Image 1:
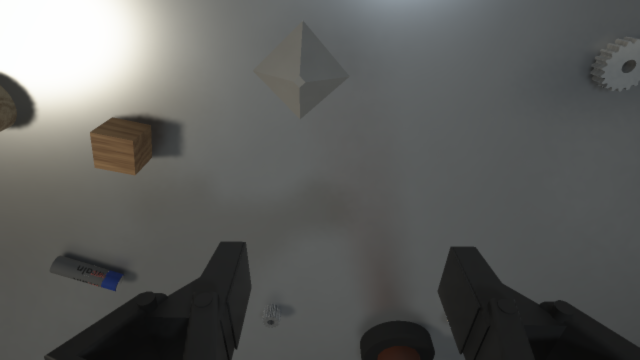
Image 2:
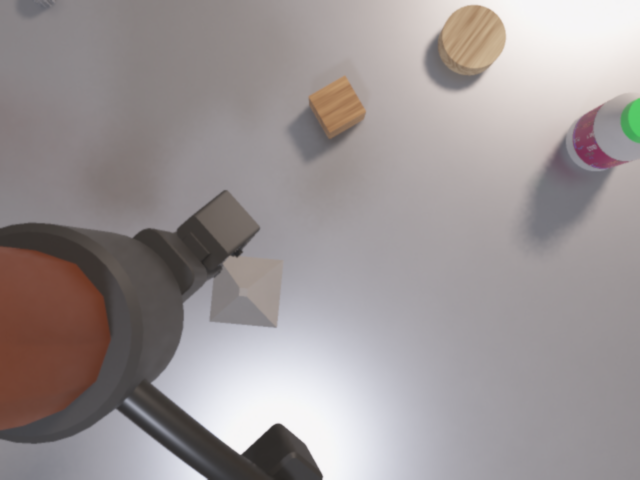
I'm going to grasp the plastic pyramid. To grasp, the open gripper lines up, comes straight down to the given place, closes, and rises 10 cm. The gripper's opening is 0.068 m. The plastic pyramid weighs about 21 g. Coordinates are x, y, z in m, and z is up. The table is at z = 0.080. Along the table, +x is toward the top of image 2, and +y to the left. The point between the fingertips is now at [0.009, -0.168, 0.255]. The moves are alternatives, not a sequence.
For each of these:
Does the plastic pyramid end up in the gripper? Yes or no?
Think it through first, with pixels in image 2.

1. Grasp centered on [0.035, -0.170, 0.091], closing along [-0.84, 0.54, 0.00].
Open fingertips: [176, 294] and [226, 218]
Their height above the table: 0.011 m
Way in: clear.
Between the pads: nothing. They close 0.008 m short of it.
Answer: No

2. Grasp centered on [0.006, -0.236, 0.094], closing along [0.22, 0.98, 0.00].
Open fingertips: [245, 284] and [334, 304]
Their height above the table: 0.014 m
Way in: a finger hits the plastic pyramid at [243, 288].
Answer: No
